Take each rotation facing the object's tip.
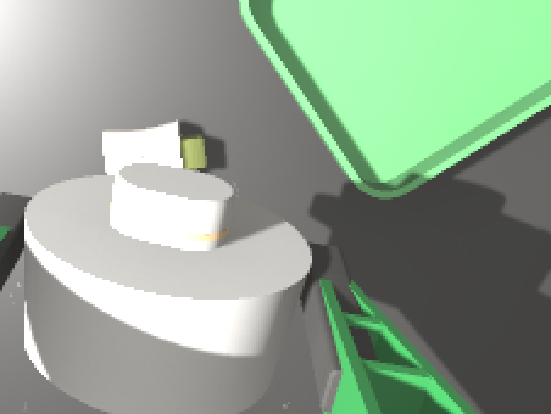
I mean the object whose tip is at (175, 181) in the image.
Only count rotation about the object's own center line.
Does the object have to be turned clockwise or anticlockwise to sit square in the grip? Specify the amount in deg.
anticlockwise, 8°
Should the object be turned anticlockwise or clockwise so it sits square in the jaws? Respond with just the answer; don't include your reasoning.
anticlockwise
